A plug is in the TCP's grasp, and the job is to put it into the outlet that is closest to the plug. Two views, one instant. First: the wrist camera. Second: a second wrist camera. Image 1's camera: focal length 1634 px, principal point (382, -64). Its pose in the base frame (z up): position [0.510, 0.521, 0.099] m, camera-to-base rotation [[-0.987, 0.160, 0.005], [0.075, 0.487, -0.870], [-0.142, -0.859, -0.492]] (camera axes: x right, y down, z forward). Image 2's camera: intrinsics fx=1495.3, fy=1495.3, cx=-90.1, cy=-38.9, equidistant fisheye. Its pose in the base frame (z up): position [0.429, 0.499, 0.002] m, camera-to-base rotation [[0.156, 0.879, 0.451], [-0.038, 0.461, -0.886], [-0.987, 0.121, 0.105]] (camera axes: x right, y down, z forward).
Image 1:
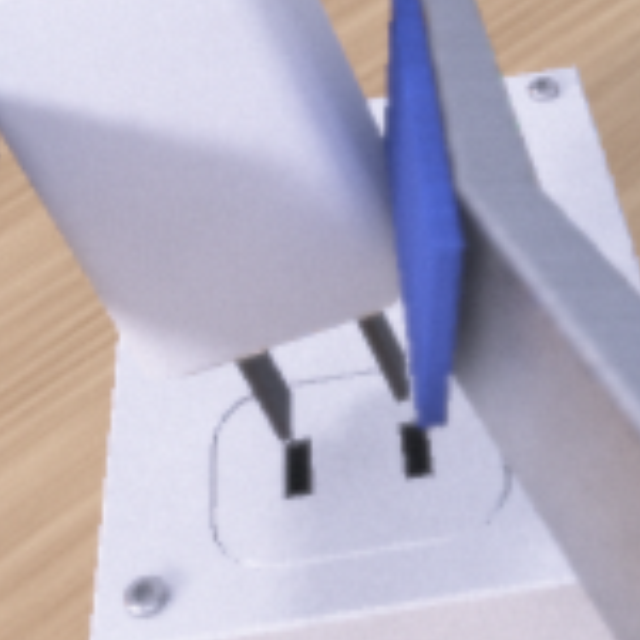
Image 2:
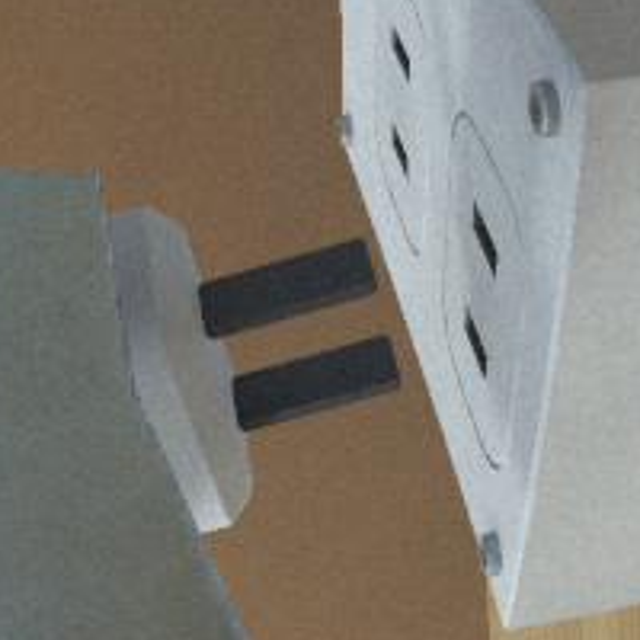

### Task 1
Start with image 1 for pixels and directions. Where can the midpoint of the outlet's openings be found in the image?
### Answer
(357, 458)
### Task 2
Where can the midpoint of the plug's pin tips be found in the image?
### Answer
(344, 400)
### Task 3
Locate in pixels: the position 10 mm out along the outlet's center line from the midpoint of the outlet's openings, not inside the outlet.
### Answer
(342, 390)
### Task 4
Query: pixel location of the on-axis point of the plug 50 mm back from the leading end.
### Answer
(140, 12)
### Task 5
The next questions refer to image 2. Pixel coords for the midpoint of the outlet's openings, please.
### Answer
(480, 292)
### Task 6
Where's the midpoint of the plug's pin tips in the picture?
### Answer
(384, 313)
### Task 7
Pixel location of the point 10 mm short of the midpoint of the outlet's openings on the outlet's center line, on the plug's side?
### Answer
(377, 308)
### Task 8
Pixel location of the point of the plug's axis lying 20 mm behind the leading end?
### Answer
(176, 371)
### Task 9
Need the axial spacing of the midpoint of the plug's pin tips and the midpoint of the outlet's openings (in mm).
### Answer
9.5 mm
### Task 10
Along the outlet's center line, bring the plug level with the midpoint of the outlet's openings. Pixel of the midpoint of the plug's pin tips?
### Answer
(483, 298)
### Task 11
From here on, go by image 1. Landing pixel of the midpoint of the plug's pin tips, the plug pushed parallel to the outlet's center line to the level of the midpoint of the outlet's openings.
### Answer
(358, 465)
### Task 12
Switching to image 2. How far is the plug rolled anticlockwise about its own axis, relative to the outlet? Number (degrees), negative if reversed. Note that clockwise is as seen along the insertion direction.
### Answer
0
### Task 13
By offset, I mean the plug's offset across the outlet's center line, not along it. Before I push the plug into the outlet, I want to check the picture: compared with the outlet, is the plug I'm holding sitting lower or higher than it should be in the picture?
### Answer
lower
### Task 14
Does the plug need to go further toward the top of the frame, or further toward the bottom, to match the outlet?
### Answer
Further toward the top
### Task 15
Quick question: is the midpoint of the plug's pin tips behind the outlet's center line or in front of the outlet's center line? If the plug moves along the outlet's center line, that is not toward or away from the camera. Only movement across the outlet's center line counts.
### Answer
in front
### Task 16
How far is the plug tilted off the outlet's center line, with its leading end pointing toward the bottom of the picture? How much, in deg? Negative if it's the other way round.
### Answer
-8
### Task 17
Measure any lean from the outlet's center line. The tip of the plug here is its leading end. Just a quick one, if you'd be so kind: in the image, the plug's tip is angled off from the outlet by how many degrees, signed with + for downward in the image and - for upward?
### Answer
-8°
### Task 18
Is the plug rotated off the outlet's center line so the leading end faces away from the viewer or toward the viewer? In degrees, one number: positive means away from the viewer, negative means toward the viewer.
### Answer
-9
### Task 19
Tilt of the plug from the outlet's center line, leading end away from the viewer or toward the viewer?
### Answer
toward
